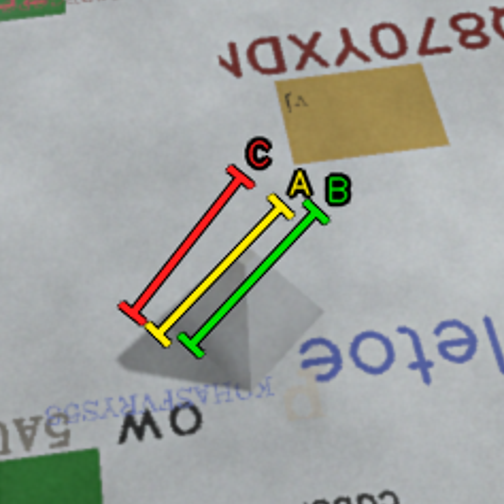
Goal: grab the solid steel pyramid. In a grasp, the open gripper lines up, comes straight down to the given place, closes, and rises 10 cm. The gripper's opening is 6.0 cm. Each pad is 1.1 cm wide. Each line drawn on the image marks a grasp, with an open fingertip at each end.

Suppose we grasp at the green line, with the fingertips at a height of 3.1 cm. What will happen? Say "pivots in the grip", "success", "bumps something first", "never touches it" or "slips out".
success
